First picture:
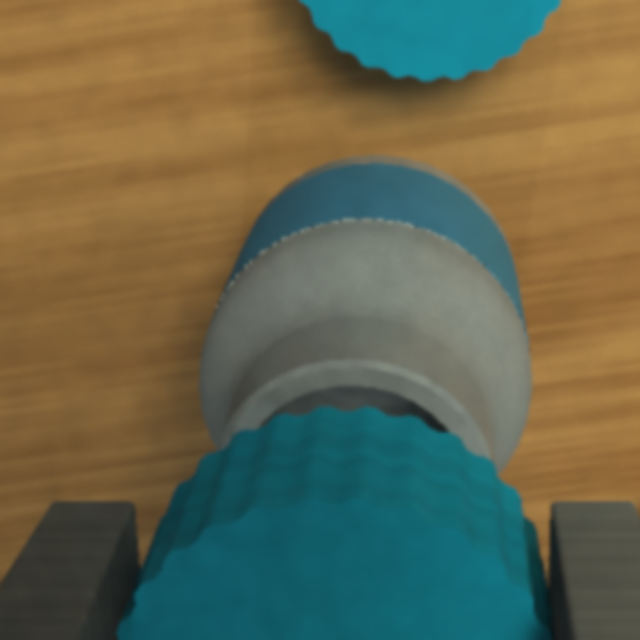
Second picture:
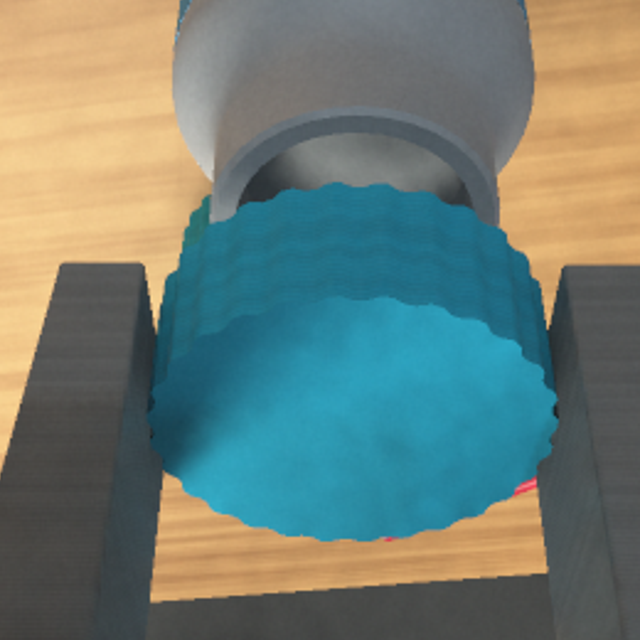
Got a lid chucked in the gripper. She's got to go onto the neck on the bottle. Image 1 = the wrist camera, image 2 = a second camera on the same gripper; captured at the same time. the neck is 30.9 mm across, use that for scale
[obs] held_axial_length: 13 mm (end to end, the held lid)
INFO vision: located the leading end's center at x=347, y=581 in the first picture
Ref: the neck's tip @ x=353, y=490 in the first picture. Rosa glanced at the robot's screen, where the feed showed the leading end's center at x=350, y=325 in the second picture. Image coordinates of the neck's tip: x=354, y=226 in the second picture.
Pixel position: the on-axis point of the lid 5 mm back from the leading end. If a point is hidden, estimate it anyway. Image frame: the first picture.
x=343, y=619

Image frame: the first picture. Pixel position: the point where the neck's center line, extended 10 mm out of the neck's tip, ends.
x=345, y=552

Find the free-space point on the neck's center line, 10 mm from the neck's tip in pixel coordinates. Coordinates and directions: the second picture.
x=355, y=295

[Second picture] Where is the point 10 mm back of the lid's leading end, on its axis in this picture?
x=351, y=405

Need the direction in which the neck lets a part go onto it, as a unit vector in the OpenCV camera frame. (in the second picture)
[0.01, -0.77, 0.63]

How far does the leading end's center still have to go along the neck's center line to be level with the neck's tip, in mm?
14.1 mm

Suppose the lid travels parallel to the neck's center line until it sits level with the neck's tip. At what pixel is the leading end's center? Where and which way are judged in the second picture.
x=349, y=225

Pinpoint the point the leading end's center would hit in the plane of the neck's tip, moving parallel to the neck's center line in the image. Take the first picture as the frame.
x=358, y=490

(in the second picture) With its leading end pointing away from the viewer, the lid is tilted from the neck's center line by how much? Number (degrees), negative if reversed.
0

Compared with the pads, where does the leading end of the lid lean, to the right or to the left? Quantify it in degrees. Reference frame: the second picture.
0°

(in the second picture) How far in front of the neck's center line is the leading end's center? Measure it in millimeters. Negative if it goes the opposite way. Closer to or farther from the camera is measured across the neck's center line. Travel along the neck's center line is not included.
0.0

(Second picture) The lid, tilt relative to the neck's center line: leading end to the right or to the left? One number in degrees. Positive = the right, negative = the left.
0
